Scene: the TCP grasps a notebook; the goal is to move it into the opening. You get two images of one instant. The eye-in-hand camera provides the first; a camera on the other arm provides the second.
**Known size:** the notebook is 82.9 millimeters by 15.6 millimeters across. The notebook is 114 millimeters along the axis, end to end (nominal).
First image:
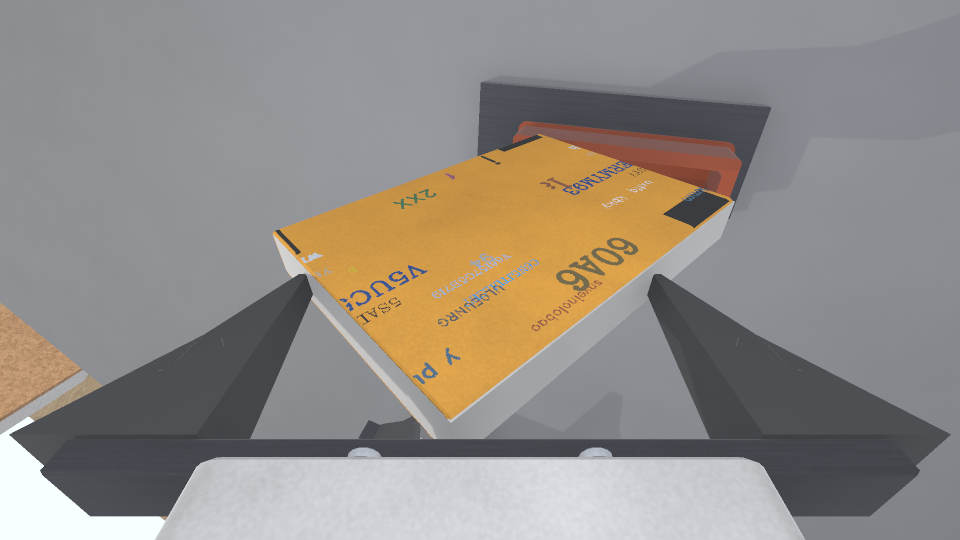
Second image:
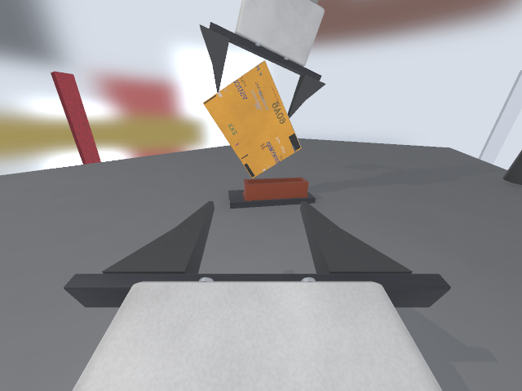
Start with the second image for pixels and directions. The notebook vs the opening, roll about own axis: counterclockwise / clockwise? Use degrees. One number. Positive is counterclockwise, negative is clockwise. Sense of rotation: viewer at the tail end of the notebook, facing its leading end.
-1

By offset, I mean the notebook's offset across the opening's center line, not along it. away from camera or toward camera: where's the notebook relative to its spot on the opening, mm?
away from camera, 7 mm

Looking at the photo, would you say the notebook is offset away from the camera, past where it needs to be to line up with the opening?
Yes

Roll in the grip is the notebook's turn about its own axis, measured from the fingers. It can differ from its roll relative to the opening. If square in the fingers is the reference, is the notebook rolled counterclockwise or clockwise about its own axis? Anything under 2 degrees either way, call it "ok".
ok

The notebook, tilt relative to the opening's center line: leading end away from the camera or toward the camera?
away

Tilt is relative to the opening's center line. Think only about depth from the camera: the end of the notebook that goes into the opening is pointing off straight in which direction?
Away from the camera

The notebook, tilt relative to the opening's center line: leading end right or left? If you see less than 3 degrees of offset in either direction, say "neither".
right
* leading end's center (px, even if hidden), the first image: (616, 179)
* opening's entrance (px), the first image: (615, 177)
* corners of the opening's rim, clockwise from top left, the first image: (524, 148), (723, 171), (710, 208), (521, 182)
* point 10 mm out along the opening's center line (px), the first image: (614, 184)
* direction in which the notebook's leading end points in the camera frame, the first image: [0.74, -0.42, 0.52]
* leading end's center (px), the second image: (275, 162)
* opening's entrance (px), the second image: (275, 180)
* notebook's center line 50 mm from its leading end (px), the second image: (259, 132)
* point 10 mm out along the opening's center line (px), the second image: (276, 174)
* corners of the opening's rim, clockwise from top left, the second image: (247, 180), (300, 178), (304, 181), (249, 183)
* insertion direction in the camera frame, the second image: [-0.01, 0.92, 0.39]
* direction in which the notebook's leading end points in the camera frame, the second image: [0.48, 0.69, 0.54]
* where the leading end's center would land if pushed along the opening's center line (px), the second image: (274, 179)
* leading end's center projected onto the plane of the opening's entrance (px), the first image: (617, 161)

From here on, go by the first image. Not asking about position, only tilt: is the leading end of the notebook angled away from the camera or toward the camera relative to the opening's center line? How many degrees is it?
toward, 2 degrees
